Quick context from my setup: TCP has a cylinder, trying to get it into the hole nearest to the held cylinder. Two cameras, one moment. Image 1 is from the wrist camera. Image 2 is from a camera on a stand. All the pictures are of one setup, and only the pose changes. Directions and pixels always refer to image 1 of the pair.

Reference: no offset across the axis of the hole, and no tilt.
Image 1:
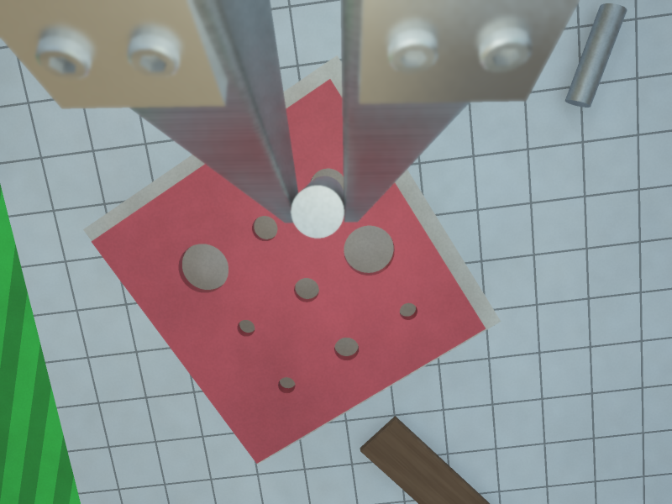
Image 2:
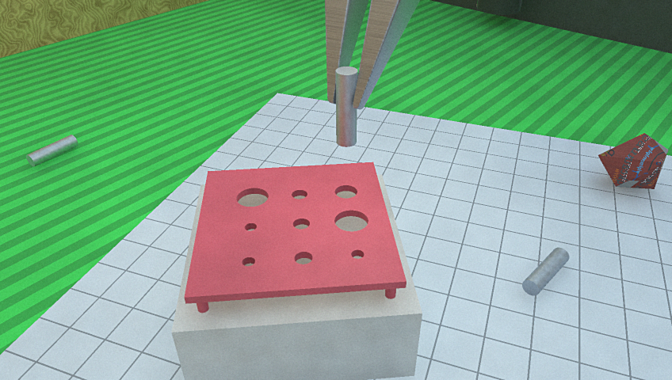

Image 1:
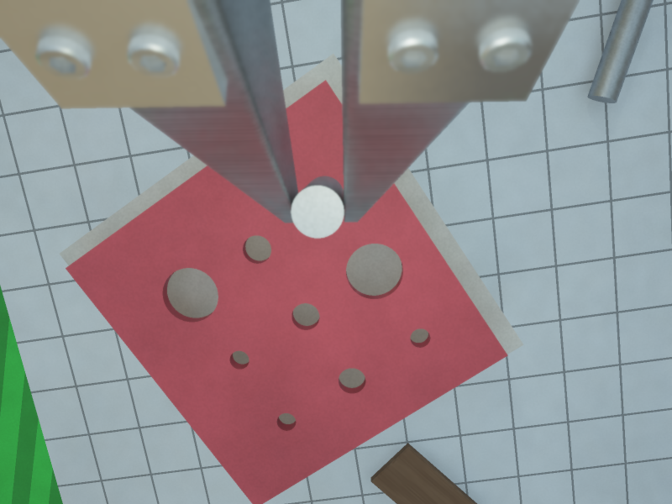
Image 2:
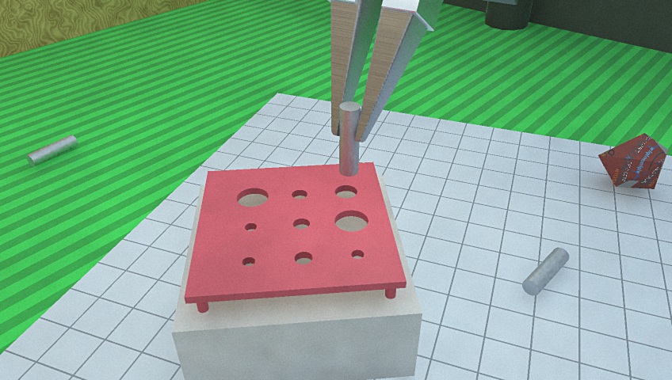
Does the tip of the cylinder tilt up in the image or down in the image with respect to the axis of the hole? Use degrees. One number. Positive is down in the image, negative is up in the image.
0
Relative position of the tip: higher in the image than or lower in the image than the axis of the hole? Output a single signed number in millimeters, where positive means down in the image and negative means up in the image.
-2.9
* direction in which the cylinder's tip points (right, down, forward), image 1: [0.01, -0.19, 0.98]
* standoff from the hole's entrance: 11.7 mm
